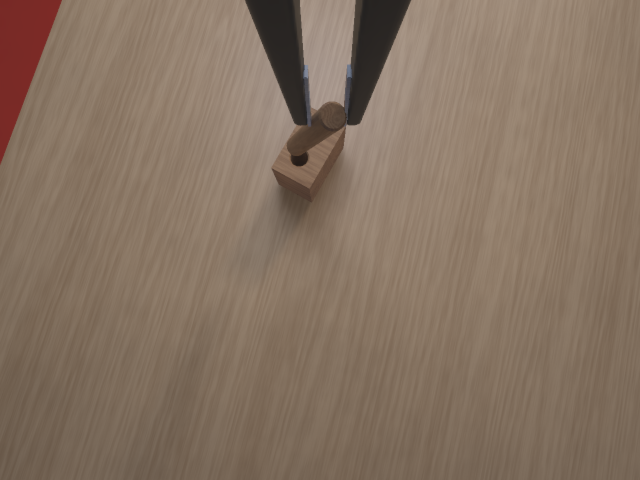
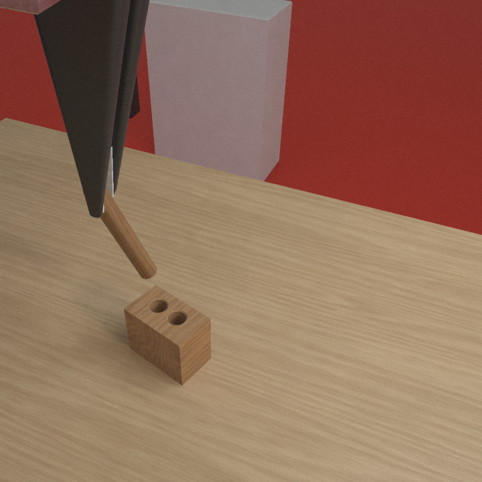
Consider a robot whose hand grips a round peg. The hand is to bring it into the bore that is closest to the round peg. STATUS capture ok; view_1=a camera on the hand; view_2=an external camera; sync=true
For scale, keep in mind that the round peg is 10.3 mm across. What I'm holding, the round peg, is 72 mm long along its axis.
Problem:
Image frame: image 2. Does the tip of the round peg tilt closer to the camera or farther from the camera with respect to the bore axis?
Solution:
farther
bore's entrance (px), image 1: (299, 157)
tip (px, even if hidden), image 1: (296, 146)
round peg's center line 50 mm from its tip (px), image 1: (318, 128)
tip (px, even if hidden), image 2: (148, 272)
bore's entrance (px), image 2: (158, 305)
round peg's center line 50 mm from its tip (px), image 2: (112, 216)
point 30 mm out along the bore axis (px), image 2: (154, 268)
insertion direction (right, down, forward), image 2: [-0.03, 0.78, 0.63]
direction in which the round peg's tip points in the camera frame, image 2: [0.23, 0.60, 0.77]
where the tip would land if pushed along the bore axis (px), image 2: (152, 304)
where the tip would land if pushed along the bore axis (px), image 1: (299, 163)
